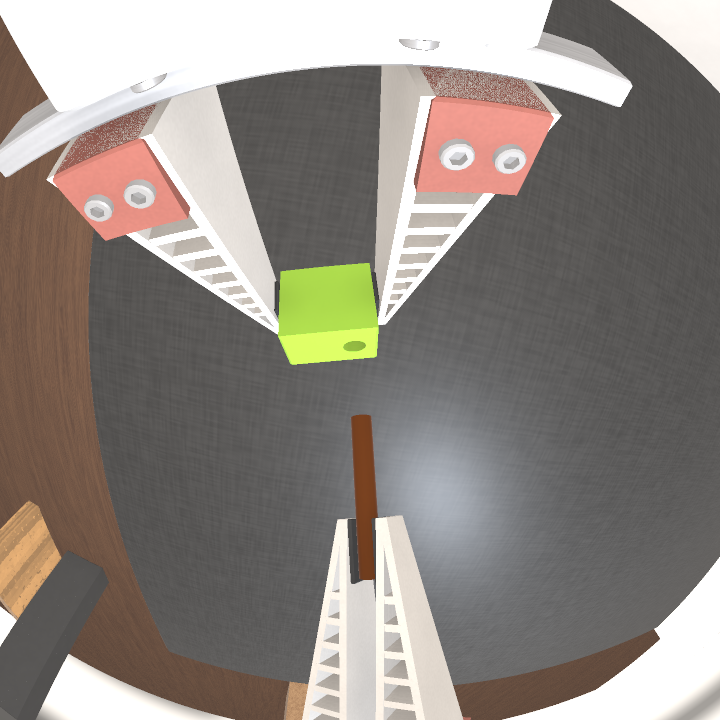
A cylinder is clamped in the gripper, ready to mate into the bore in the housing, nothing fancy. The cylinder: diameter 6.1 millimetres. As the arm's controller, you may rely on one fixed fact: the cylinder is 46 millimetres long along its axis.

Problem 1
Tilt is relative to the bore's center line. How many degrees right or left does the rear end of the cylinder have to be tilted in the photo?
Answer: 2° right.
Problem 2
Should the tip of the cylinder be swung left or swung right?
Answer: It should be swung left.
